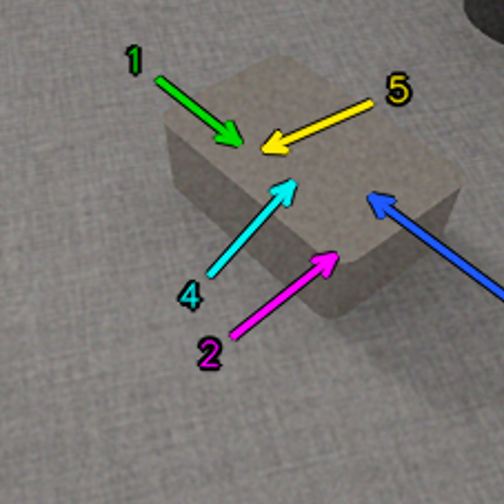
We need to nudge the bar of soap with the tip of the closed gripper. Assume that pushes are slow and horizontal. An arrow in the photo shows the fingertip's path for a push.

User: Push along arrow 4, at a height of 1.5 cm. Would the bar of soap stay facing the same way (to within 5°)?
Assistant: Yes
